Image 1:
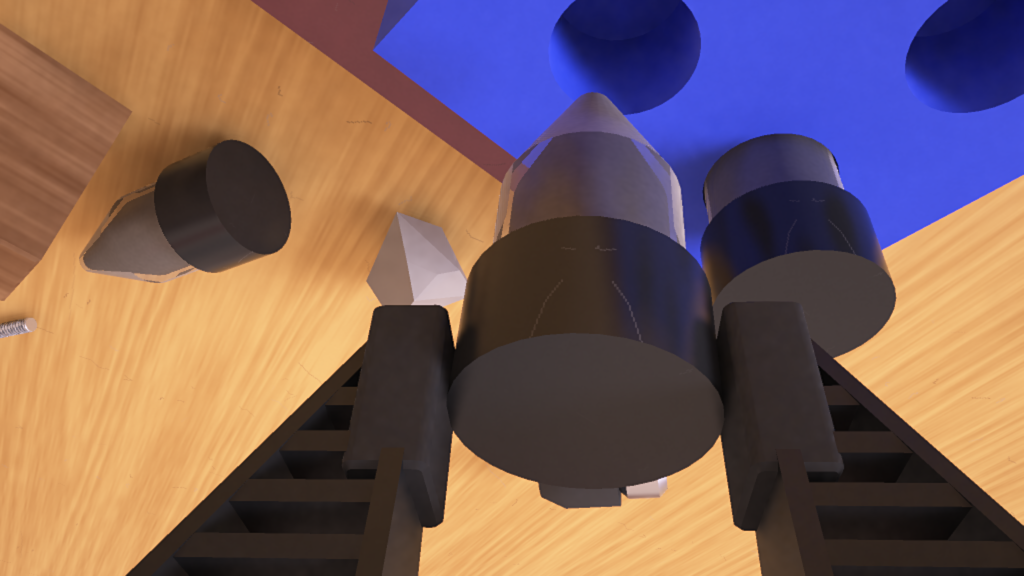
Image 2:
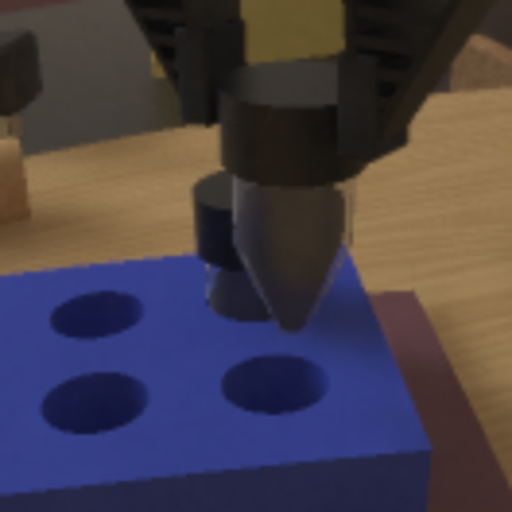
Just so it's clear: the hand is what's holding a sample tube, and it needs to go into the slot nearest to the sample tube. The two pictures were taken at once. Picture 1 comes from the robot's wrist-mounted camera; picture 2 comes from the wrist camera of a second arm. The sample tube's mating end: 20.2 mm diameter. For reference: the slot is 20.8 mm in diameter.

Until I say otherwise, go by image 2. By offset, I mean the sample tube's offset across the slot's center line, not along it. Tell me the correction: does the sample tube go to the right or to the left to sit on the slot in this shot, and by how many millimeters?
To the left, 3 millimeters
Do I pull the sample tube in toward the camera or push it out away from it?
Push it out away from the camera, 3 mm.
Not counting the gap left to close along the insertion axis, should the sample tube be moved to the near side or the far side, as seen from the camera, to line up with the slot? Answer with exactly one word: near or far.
far
